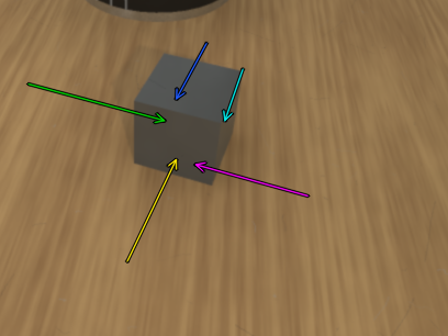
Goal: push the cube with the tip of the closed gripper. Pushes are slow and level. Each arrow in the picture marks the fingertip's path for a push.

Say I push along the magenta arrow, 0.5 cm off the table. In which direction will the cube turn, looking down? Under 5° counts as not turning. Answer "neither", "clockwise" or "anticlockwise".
clockwise
